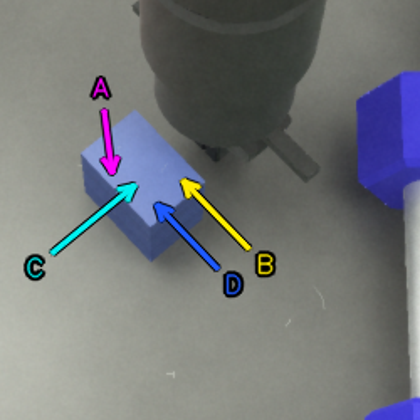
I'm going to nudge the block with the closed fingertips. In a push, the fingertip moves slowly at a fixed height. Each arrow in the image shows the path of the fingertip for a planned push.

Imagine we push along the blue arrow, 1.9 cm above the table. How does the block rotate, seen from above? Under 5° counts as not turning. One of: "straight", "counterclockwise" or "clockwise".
straight
